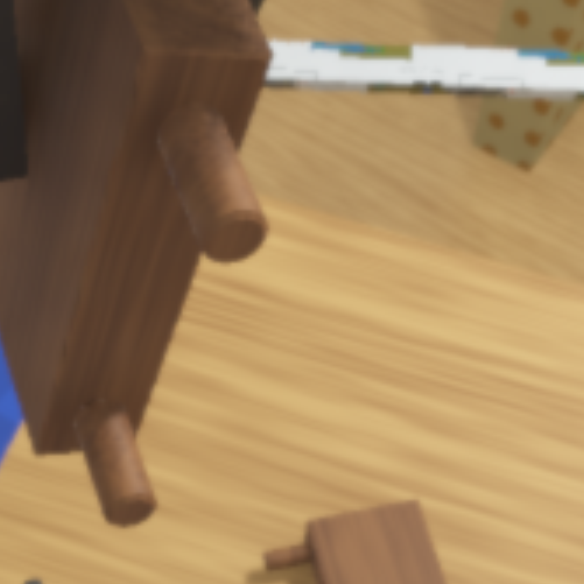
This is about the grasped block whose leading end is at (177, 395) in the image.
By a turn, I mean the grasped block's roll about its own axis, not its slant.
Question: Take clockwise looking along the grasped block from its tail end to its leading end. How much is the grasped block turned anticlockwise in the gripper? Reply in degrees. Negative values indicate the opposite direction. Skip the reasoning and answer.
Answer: 15
